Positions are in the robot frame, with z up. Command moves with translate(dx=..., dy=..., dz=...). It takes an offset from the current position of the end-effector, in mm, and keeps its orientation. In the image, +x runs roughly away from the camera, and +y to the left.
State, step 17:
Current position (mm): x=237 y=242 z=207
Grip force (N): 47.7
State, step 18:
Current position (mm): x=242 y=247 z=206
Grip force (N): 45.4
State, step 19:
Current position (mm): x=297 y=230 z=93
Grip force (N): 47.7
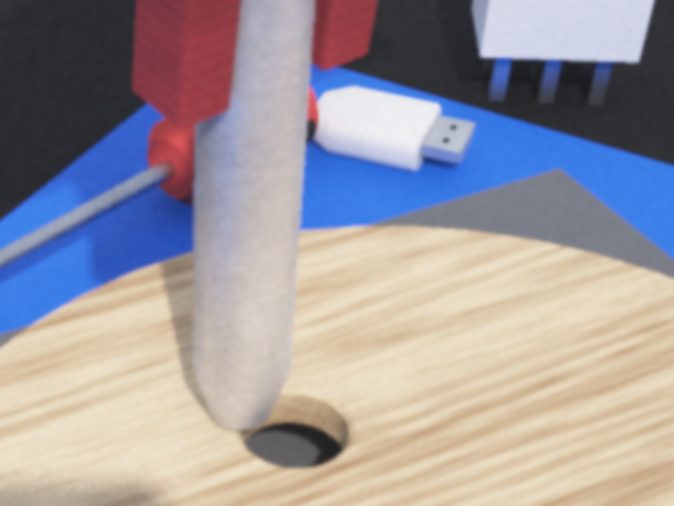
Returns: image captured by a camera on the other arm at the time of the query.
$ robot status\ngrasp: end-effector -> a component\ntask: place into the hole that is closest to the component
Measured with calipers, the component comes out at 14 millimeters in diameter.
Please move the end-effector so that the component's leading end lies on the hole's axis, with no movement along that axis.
translate(dx=-1, dy=-8, dz=0)
